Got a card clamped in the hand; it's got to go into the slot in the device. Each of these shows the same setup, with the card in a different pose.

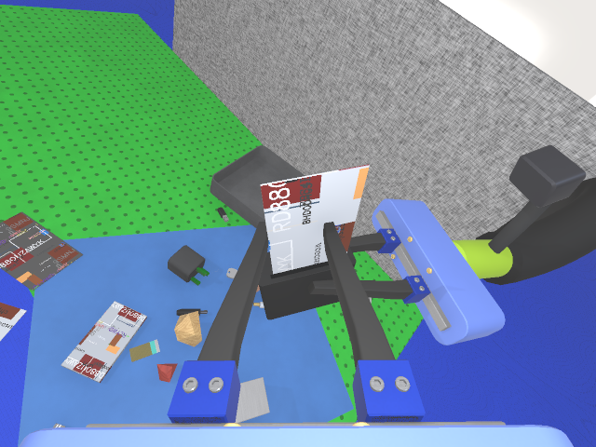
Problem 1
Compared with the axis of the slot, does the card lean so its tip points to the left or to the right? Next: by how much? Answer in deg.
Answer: 0.0 degrees
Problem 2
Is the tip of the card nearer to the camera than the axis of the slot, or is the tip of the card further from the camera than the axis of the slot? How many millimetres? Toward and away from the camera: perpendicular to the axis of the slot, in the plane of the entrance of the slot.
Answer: further, 0.6 mm
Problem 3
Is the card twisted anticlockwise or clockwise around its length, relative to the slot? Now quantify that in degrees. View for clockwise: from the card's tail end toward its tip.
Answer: 0.0 degrees
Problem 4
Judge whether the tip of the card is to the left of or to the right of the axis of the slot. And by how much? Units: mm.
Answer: right, 0.5 mm

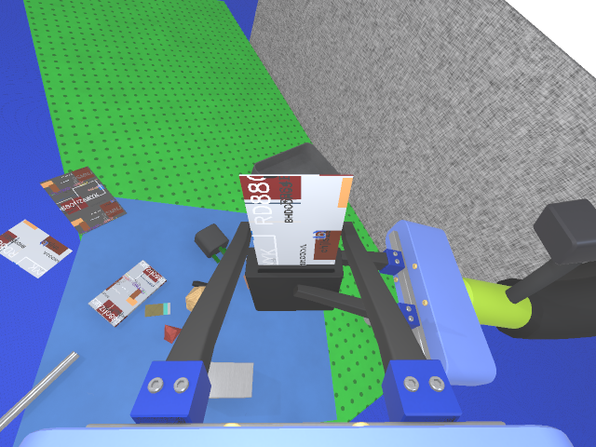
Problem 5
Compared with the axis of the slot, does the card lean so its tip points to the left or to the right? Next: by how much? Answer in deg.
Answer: 0.0 degrees
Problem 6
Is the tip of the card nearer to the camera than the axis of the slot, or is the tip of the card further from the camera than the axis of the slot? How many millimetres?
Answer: 0.0 mm
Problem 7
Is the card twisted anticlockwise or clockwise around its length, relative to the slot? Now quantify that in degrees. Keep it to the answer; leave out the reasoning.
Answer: 0.0 degrees
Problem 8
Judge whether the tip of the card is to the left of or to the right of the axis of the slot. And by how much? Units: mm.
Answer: 0.0 mm

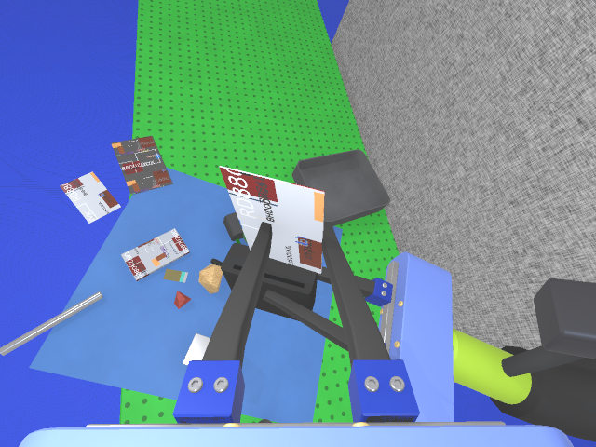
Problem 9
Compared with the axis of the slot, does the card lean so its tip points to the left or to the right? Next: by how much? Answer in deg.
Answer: right, 2.5 degrees
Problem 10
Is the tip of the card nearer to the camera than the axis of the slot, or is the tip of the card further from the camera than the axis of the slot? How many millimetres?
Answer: further, 0.4 mm
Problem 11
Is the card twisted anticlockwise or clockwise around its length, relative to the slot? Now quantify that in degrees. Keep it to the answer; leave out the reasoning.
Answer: clockwise, 3.4 degrees
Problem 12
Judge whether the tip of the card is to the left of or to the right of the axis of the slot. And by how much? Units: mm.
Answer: right, 13.9 mm

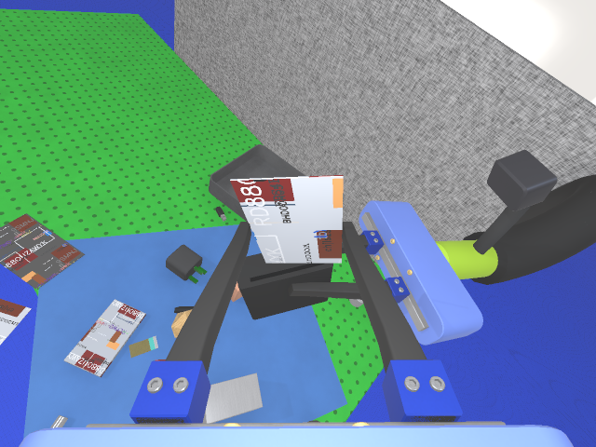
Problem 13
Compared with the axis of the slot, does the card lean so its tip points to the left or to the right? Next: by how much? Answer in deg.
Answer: right, 5.3 degrees
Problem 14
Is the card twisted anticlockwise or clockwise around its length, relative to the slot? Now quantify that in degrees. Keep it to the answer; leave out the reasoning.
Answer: clockwise, 18.0 degrees
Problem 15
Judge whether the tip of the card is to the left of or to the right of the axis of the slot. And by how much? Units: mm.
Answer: right, 11.5 mm

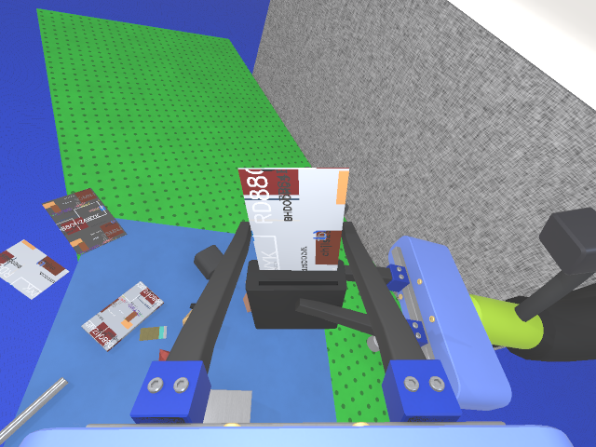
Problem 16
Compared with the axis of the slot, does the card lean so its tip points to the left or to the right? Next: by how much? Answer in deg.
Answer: right, 1.8 degrees
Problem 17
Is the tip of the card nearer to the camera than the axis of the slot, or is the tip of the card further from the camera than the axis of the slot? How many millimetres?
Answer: further, 4.6 mm
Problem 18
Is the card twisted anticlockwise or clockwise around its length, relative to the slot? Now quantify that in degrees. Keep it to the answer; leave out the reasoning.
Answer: clockwise, 2.0 degrees
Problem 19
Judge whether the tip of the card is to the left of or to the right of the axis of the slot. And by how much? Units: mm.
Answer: left, 0.2 mm

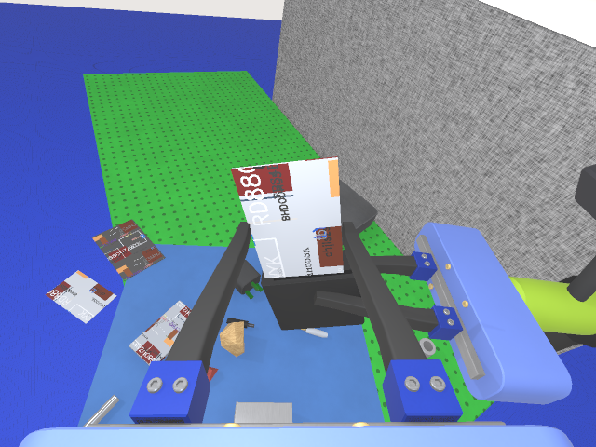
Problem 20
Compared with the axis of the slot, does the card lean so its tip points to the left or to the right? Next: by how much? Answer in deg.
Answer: left, 2.6 degrees
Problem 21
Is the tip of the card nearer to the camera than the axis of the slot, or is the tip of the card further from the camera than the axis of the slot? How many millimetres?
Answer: nearer, 2.2 mm
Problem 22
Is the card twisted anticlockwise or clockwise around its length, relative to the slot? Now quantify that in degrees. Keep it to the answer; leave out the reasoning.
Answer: 0.0 degrees
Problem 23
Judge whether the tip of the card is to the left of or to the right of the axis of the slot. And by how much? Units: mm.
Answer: left, 6.2 mm

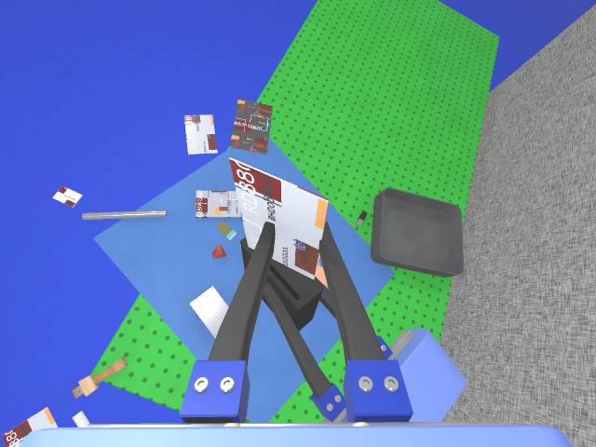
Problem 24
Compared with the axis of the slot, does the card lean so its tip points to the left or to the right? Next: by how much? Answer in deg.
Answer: right, 2.6 degrees
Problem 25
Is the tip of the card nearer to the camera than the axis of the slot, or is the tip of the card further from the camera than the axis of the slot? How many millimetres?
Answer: further, 0.2 mm
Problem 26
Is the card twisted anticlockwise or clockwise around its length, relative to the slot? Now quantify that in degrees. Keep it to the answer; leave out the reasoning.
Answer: anticlockwise, 20.6 degrees
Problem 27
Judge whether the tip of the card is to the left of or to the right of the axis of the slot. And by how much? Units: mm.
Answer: right, 4.4 mm

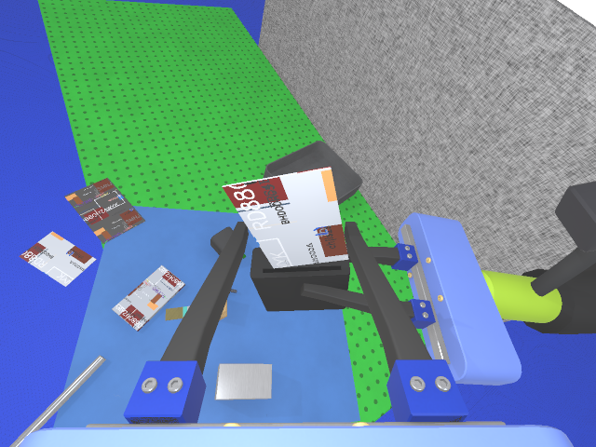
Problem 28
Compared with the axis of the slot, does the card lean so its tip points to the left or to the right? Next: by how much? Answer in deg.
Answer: right, 8.5 degrees
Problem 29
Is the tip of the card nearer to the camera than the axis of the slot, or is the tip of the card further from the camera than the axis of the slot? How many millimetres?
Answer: further, 0.4 mm
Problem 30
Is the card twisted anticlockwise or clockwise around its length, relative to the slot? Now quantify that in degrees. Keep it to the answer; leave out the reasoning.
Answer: anticlockwise, 0.2 degrees
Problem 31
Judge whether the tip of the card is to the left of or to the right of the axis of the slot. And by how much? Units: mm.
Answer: right, 6.7 mm
